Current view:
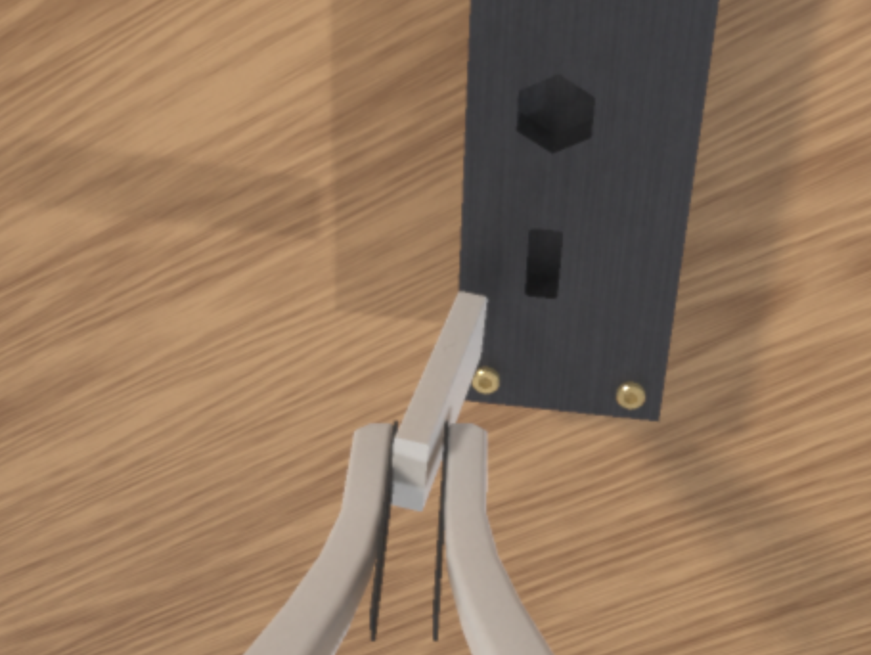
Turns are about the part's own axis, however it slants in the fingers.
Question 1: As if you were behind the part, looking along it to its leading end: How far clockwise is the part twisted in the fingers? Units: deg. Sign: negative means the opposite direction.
6
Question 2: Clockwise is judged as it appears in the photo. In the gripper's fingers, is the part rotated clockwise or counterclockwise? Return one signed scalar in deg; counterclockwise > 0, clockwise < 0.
-6
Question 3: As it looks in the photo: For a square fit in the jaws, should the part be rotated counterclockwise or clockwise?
counterclockwise
